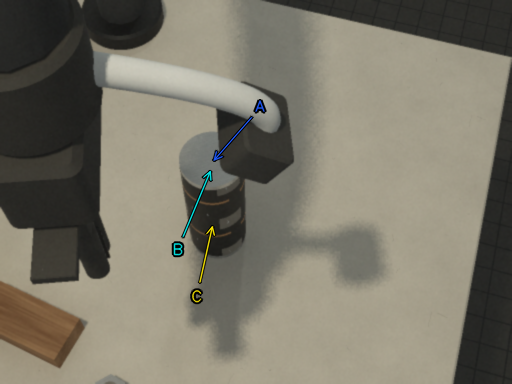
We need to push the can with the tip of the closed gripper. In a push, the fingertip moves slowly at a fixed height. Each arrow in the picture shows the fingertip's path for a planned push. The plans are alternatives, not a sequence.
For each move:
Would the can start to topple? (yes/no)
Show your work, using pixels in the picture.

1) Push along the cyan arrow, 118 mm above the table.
Center of mass: (215, 199)
Path: (183, 236) to (210, 171)
The push is 118 mm up, and the edge of the base is 26 mm past the center of mass.
Tipping takes table friction over about 0.2, and most tables have more.
Answer: yes

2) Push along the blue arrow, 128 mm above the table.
Center of mass: (215, 199)
Path: (251, 117) to (214, 159)
The push is 128 mm up, and the edge of the base is 26 mm past the center of mass.
Tipping takes table friction over about 0.2, and most tables have more.
Answer: yes
